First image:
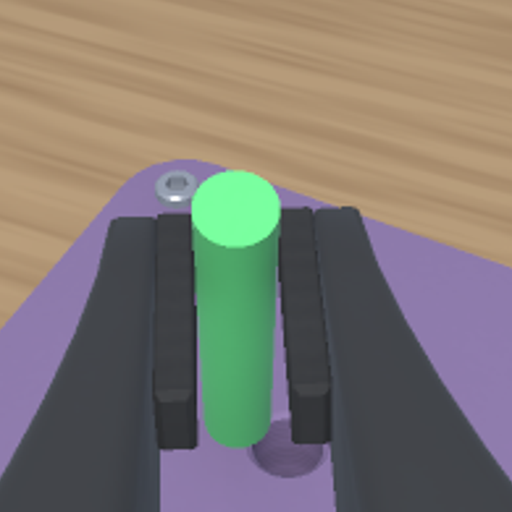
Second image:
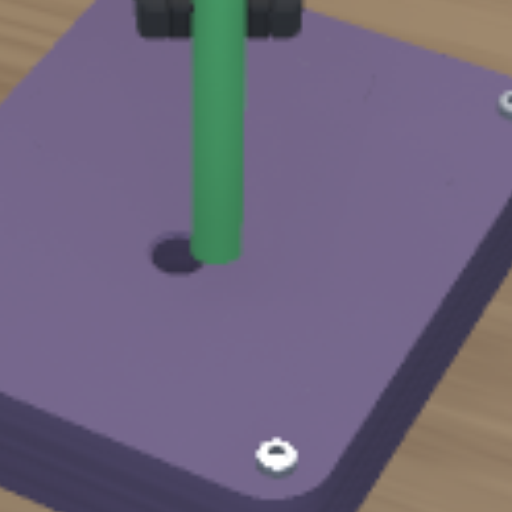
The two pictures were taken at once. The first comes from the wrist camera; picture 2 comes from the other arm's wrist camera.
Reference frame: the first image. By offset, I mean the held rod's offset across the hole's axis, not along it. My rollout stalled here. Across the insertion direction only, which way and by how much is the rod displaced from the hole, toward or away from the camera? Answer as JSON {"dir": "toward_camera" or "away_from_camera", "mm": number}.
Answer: {"dir": "away_from_camera", "mm": 2}

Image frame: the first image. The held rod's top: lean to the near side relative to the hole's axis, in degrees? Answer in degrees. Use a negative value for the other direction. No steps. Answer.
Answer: +15

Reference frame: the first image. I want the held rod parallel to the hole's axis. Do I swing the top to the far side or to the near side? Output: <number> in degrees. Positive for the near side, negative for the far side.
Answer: -15

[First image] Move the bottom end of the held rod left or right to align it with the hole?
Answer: right

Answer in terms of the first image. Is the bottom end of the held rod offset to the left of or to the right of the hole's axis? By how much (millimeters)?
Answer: left, 4 mm
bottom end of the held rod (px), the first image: (237, 416)
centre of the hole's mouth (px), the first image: (287, 443)
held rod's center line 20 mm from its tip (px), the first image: (236, 313)
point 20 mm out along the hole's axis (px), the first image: (289, 285)
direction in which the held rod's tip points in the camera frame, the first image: [0.02, 0.46, 0.89]
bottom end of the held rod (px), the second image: (216, 251)
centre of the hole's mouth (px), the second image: (178, 252)
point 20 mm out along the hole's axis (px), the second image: (180, 118)
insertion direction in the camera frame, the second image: [0.02, 0.67, 0.74]
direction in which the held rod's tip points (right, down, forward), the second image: [0.02, 0.84, 0.54]
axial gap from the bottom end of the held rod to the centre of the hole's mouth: 2 mm
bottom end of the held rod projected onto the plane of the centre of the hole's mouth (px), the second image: (216, 262)
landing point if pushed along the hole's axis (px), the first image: (237, 429)
